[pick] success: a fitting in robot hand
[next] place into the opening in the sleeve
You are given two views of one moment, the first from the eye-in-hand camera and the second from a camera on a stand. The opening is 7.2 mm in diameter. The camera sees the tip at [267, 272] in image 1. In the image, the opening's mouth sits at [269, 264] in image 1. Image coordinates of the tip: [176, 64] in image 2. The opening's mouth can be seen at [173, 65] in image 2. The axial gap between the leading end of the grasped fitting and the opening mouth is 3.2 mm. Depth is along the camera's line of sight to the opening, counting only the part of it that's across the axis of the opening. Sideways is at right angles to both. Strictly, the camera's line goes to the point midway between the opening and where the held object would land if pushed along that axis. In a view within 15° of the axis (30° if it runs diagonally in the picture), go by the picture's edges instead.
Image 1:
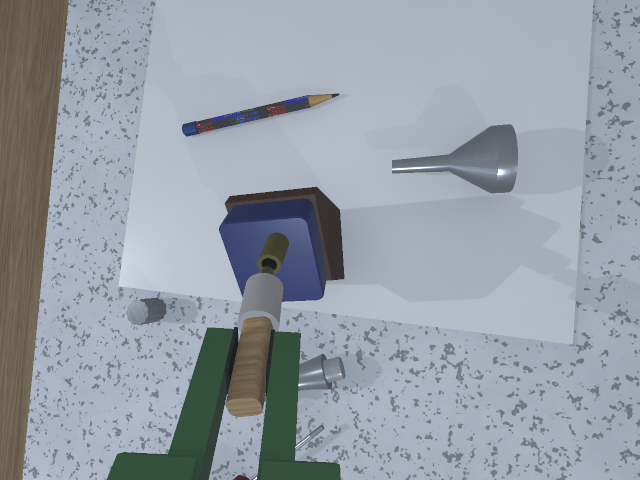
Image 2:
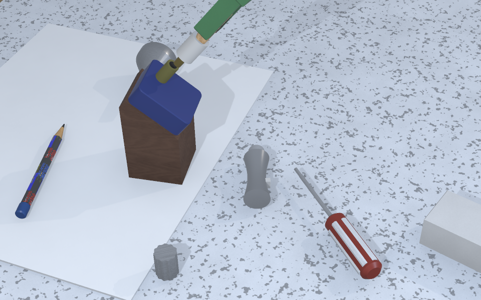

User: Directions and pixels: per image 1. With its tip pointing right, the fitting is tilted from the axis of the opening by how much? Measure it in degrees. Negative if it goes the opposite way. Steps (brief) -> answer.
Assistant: Tip at [267, 272]
50 mm back along its center line: [251, 364]
If it were straight, that would be at [232, 362]
The difference has a component of 18.1 px right
At about 2.96 px/mm, that's 18.1 / 2.96 = 6.1 mm
Its rear end leans asin(6.1 / 50) = 7° that way, so its tip points left
Answer: -7

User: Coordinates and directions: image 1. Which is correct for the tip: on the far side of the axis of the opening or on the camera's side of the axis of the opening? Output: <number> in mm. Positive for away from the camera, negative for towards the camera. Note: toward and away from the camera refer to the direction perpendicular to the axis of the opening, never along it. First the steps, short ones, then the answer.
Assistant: Image 1: tip at [267, 272], opening at [269, 264]
Image 2: tip at [176, 64], opening at [173, 65]
Let g be the gap along the axis, d the offset away from image 1's camera, and s the offset to the right in image 1
s ≈ 0.3 mm
In image 1 it looks 3.5 mm out along the axis: 0.63 g + 0.77 d = 3.5
In image 2 it looks 2.3 mm out along the axis: 0.79 g - 0.21 d + 0.57 s = 2.3
Solving: g = 3.2 mm, d = 1.9 mm
Answer: 1.9
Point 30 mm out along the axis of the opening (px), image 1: [251, 311]
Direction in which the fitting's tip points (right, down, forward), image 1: [0.01, -0.55, 0.83]
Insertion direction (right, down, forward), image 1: [0.14, -0.54, 0.83]
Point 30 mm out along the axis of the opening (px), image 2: [193, 42]
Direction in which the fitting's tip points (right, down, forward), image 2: [-0.63, 0.58, 0.51]
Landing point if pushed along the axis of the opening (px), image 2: [174, 66]
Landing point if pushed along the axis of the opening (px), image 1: [268, 268]

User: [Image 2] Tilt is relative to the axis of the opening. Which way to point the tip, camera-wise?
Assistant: Away from the camera.

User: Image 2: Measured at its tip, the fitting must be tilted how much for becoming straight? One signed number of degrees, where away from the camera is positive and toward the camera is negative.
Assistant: +7°
